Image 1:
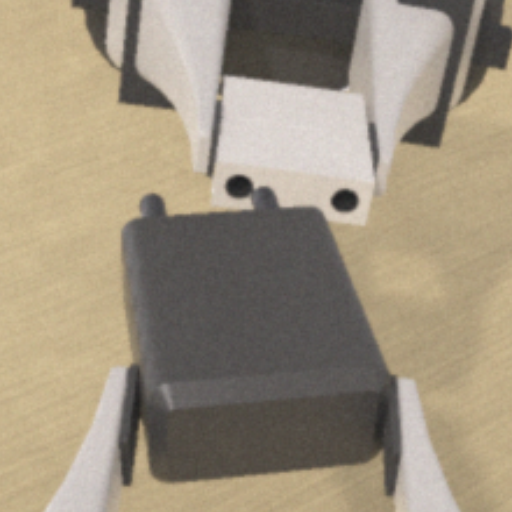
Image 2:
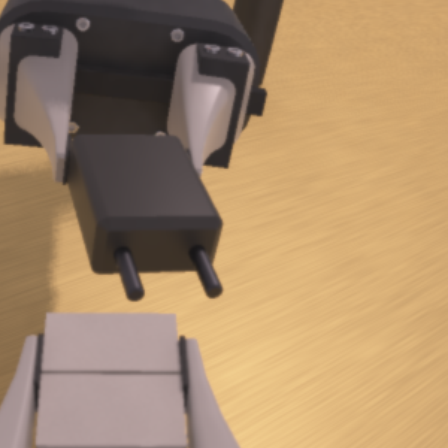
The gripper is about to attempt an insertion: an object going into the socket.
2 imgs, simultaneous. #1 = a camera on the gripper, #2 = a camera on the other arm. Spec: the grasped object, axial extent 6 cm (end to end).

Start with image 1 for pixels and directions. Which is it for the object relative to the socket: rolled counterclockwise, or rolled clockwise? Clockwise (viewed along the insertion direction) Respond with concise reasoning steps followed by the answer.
Across its tip, its midline runs from (139, 203) to (274, 194)
Matched to the socket, that would run from (139, 197) to (273, 201)
So it's rolled about 6° counterclockwise
So: Counterclockwise
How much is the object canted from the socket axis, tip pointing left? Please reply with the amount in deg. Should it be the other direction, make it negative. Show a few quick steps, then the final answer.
Tip at (207, 199)
50 mm back along its center line: (259, 387)
If it were straight, that would be at (188, 385)
The difference has a component of 70.7 px right
At about 7.36 px/mm, that's 70.7 / 7.36 = 9.6 mm
Its back end leans asin(9.6 / 50) = 11° that way, so its tip points left
So: 11
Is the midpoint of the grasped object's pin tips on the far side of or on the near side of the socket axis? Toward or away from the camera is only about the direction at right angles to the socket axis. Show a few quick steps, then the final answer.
Image 1: tip at (207, 199), socket at (292, 193)
Image 2: tip at (176, 294), socket at (110, 328)
Let g be the gap along the axis, d the offset away from image 1's camera, and s the offset to the right in image 1
s ≈ -14.7 mm
In image 1 it looks 0.6 mm out along the axis: 0.5 g + 0.86 d + 0.06 s = 0.6
In image 2 it looks 7.6 mm out along the axis: 0.69 g - 0.72 d + 0.08 s = 7.6
Solving: g = 9.0 mm, d = -3.5 mm
So: Near side
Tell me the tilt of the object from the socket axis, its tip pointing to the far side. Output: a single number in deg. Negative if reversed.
-1
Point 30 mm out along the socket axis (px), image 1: (293, 289)
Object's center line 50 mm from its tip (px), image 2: (129, 176)
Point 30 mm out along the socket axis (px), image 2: (110, 244)
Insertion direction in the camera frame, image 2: [0.00, 0.68, -0.73]
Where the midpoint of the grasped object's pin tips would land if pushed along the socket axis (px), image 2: (178, 321)
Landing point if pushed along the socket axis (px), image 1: (210, 173)
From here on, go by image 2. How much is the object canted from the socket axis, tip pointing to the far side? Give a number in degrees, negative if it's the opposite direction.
1
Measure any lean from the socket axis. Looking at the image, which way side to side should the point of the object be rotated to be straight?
Left
